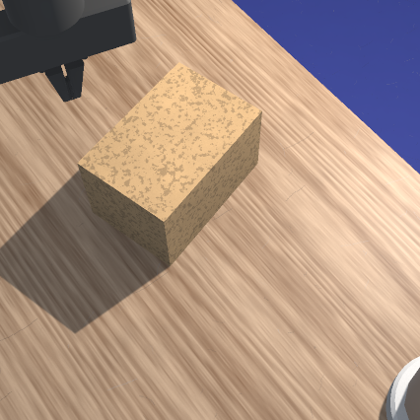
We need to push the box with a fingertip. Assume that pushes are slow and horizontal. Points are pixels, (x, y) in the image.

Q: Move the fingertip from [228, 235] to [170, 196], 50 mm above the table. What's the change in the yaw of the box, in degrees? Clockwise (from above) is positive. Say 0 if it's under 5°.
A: 21
